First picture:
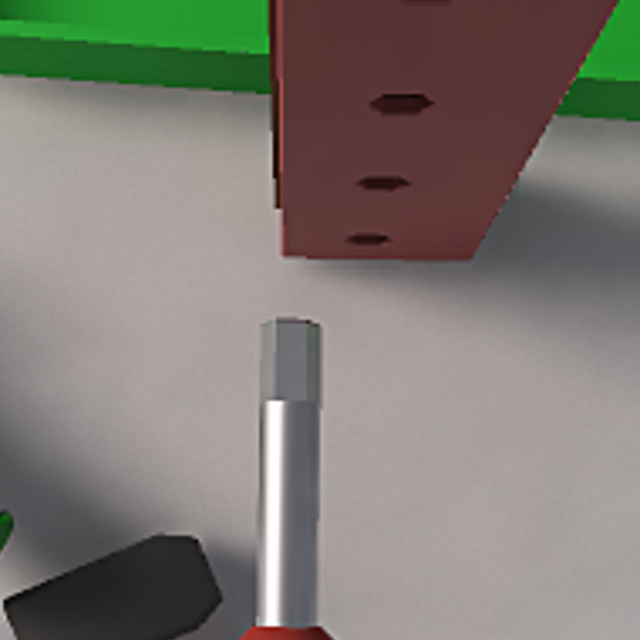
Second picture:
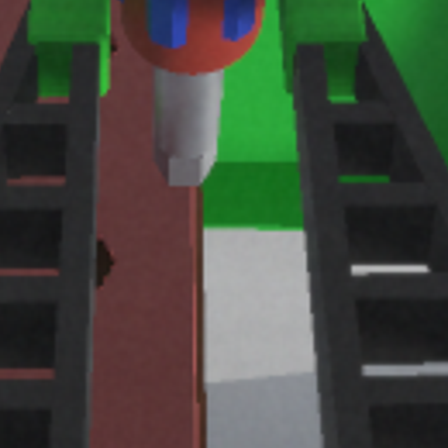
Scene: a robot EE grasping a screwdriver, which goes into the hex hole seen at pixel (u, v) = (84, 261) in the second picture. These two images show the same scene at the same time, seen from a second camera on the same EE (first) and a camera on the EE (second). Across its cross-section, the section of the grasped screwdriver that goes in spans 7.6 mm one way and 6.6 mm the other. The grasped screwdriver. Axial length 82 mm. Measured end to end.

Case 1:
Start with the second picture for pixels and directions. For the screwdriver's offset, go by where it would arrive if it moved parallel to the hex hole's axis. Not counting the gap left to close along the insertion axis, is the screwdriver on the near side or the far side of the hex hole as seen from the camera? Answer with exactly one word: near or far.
far
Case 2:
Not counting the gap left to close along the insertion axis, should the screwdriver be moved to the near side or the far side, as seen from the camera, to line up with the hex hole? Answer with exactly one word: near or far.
near
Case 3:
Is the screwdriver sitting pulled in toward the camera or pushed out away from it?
Pushed out away from the camera, 4 mm.
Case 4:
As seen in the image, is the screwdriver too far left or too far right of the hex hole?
Too far right
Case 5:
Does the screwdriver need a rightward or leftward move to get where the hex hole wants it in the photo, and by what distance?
Leftward, 13 mm
